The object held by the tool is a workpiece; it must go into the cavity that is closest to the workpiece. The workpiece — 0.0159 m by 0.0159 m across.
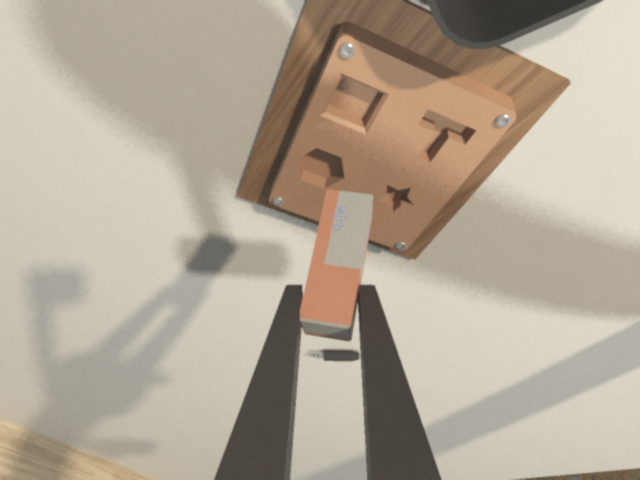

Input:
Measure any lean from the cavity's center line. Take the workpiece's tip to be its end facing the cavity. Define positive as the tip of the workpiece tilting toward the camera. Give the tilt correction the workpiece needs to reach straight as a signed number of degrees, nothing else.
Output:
-16
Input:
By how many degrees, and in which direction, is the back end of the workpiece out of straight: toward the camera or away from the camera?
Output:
16°, away from the camera
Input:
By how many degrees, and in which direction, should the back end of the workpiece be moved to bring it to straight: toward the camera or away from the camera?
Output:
16°, toward the camera
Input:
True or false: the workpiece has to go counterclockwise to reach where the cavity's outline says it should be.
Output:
False.
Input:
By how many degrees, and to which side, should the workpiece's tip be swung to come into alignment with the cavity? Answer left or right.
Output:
4 degrees, left
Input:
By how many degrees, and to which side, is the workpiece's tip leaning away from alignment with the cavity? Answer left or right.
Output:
4 degrees, right
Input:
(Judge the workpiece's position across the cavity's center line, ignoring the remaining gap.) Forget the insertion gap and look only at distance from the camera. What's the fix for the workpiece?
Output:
Move it away from the camera.
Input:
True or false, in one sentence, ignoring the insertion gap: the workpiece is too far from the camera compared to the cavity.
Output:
False, it is not too far from the camera.
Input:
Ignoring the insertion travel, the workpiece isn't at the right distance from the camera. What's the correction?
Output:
Move it farther from the camera.
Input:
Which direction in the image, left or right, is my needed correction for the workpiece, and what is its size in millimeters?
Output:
Left, 3 mm
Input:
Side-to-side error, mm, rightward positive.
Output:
3 mm
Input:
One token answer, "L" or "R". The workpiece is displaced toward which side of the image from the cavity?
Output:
R
